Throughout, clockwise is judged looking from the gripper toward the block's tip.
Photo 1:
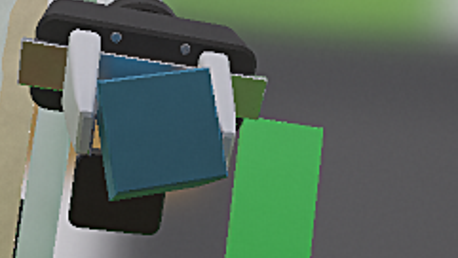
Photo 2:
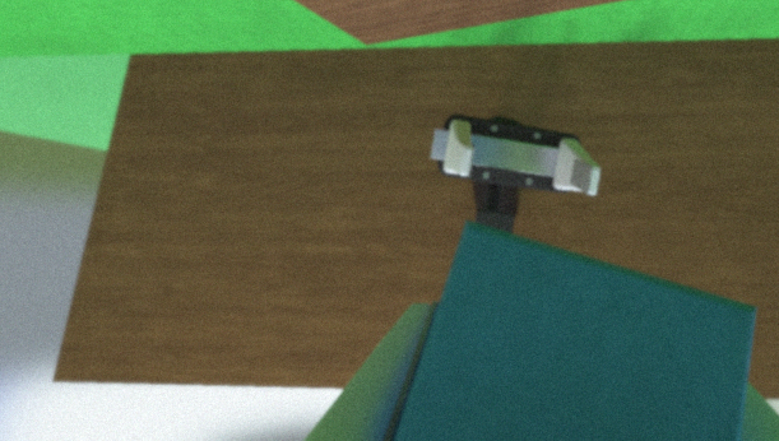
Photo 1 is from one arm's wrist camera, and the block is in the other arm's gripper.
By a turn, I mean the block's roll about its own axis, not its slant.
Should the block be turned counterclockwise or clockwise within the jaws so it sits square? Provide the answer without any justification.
Counterclockwise
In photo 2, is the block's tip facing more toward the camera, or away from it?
Away
